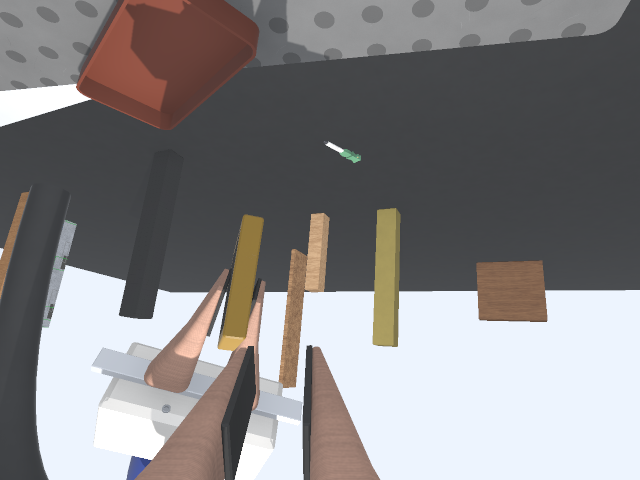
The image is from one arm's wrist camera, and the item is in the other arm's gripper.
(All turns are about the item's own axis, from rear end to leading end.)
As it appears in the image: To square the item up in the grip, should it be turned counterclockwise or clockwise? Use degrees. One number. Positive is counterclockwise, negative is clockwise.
-9.1
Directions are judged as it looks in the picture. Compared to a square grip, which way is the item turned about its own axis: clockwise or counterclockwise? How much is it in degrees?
9.1° counterclockwise
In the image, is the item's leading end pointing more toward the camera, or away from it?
Toward
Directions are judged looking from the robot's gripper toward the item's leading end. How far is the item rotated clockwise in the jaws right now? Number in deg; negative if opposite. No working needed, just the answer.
+9.1
